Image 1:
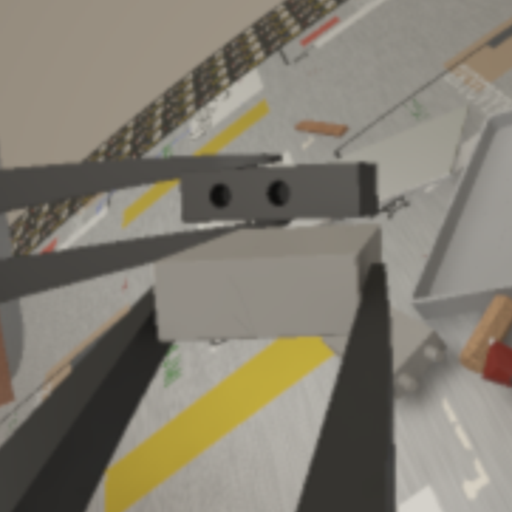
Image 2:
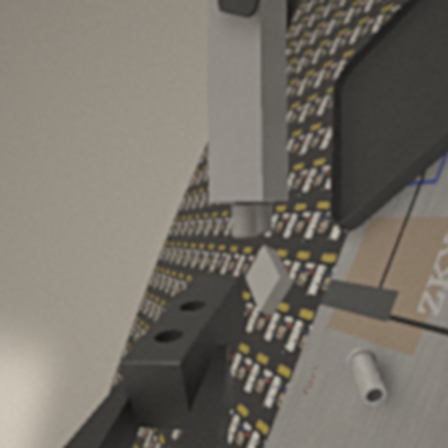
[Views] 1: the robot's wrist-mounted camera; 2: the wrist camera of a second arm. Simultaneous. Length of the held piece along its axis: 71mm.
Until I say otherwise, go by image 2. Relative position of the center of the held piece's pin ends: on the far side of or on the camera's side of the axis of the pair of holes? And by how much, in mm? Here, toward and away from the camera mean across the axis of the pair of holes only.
far side, 17 mm
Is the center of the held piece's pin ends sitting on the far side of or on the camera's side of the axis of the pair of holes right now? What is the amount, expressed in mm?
far side, 17 mm
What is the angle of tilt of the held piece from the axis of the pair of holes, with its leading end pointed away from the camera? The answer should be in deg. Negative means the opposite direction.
-11.8
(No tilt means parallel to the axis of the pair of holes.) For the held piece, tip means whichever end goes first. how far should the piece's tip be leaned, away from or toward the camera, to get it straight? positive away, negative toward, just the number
+11.8°
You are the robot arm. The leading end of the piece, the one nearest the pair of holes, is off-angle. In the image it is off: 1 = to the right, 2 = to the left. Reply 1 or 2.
2
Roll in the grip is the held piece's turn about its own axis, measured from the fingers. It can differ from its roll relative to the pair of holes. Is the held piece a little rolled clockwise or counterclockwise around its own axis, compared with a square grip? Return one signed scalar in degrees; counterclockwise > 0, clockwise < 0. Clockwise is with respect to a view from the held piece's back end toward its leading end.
0.0
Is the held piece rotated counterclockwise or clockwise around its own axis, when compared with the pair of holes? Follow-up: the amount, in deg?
counterclockwise, 0.3°
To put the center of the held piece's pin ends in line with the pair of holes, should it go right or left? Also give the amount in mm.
left, 20 mm
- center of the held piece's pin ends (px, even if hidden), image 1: (315,249)
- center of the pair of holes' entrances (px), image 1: (248,194)
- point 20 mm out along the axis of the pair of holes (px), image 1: (213,197)
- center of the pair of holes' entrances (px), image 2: (181,320)
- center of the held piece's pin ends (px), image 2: (253,234)
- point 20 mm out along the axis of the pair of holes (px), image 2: (168,235)
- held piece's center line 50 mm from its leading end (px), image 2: (250,39)
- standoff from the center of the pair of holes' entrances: 13 mm
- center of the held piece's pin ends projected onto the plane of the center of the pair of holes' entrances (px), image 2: (258,283)
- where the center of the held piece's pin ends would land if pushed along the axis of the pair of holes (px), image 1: (334,244)
